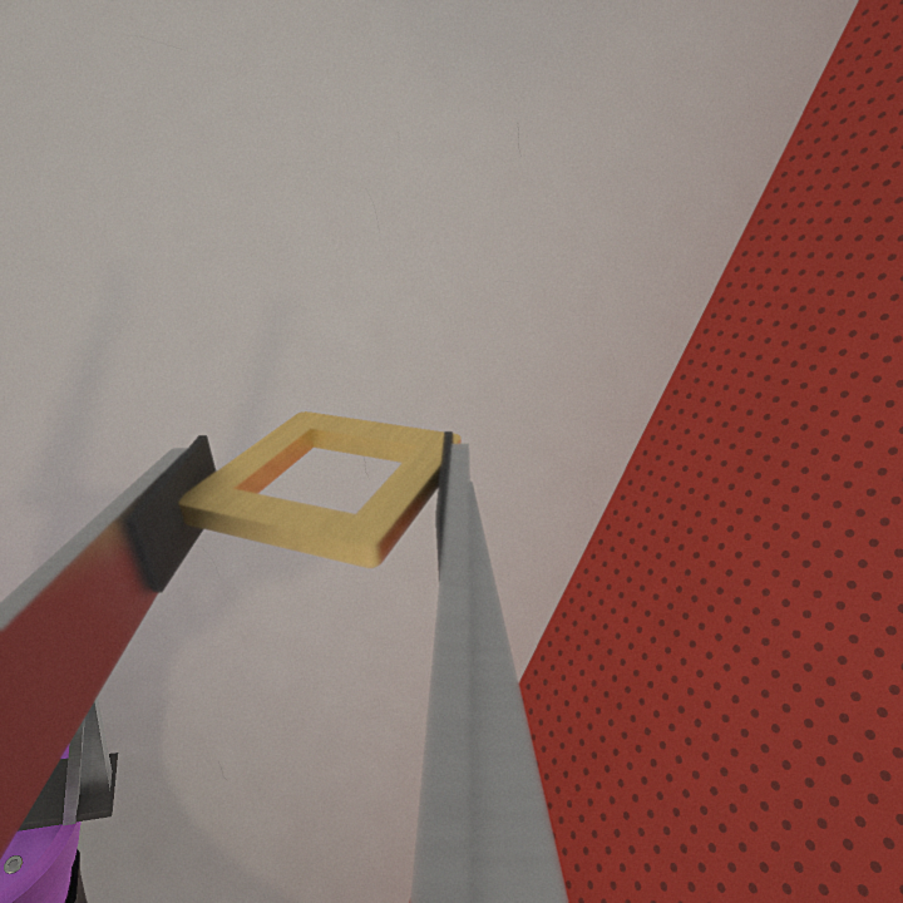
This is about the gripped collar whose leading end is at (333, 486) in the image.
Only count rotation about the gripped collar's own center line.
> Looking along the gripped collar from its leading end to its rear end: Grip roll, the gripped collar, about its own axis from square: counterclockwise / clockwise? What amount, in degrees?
counterclockwise, 19°

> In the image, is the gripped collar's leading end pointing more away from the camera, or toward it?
away
